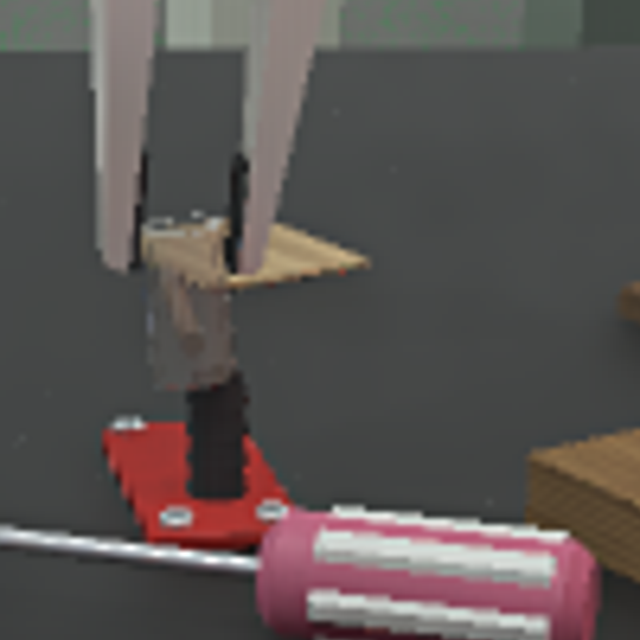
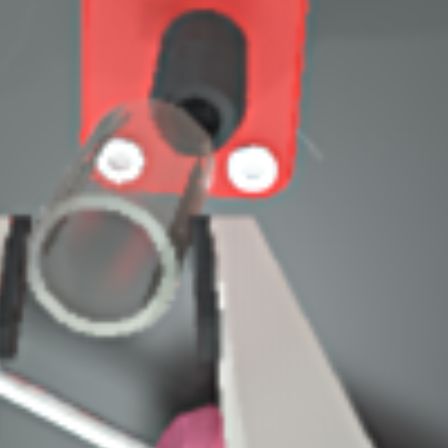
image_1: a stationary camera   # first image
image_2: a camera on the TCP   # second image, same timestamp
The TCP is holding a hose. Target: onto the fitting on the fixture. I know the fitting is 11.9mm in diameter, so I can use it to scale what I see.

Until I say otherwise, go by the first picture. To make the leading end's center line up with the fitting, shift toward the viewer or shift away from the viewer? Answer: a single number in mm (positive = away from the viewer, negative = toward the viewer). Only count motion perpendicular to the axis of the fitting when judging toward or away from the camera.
6
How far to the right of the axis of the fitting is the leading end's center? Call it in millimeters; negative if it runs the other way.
-4
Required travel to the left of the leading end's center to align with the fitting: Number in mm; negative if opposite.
-4
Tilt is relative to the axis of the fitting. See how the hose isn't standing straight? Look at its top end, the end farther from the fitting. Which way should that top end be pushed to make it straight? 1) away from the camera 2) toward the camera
2
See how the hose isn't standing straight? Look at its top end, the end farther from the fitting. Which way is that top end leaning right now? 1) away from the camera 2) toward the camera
1
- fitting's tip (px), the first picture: (217,373)
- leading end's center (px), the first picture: (195,378)
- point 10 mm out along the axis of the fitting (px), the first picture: (217,321)
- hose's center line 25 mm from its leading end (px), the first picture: (181,244)
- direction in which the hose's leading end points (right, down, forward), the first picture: [0.10, 0.95, 0.29]
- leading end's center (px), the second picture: (150,159)
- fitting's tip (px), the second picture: (195,121)
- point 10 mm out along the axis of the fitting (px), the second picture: (191,157)
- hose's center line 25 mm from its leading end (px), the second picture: (107,251)
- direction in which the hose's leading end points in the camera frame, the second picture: [0.18, -0.32, 0.93]
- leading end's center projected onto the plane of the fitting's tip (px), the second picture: (150,156)
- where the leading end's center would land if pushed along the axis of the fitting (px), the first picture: (195,383)
